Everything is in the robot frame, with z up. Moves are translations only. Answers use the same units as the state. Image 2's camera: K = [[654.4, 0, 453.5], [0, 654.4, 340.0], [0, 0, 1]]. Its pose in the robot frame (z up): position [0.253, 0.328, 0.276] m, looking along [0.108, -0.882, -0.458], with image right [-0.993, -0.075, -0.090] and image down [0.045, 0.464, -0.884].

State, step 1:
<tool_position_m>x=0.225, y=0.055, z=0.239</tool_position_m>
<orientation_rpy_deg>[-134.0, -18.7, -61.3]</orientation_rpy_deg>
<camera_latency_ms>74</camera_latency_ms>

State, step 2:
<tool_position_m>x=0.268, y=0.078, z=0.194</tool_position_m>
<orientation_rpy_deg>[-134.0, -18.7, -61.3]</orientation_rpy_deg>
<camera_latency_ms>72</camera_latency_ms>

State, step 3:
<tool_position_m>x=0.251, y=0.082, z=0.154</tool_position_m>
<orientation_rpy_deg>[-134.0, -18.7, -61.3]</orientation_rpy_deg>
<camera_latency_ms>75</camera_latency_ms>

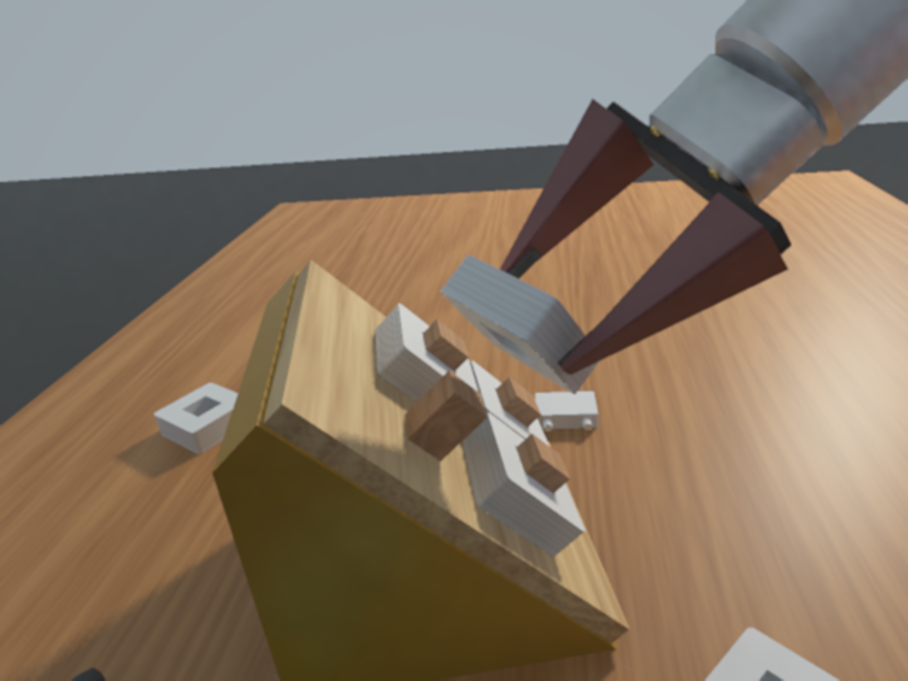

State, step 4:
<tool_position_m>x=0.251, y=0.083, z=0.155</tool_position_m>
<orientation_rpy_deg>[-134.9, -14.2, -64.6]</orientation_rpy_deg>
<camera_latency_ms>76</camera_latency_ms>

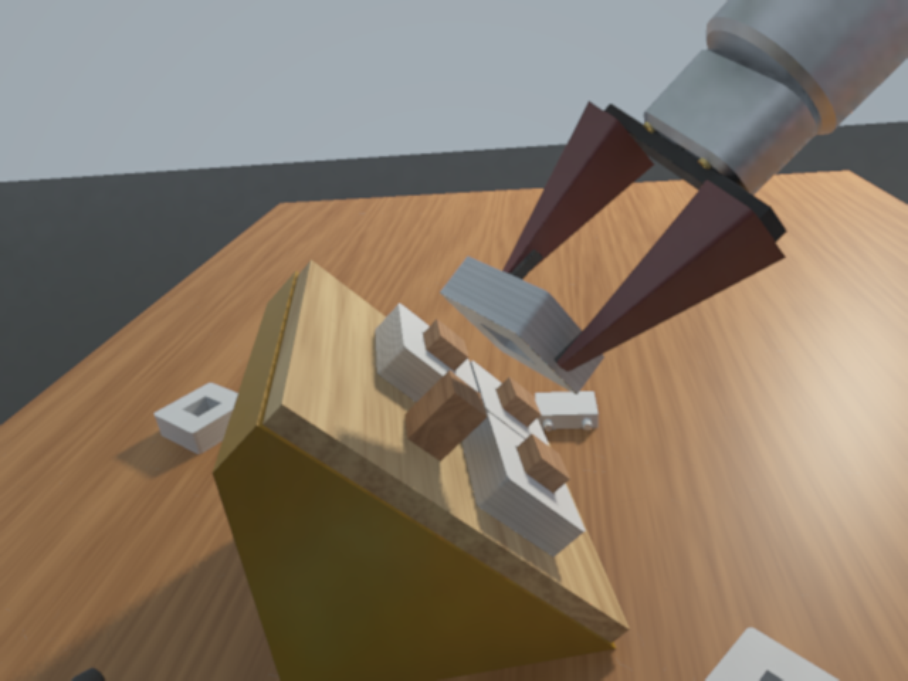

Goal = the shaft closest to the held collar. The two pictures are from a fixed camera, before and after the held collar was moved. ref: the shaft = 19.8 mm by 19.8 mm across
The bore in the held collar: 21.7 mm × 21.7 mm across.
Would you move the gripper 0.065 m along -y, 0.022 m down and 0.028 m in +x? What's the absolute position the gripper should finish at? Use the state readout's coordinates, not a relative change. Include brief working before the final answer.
Now at x=0.251, y=0.083, z=0.155
Move by x=0.028, y=-0.065, z=-0.022
x: 0.251 + 0.028 = 0.279
y: 0.083 - 0.065 = 0.018
z: 0.155 - 0.022 = 0.133
Answer: x=0.279, y=0.018, z=0.133
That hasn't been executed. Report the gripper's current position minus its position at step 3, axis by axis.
x=0.000, y=0.001, z=0.001
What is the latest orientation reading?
[-134.9, -14.2, -64.6]
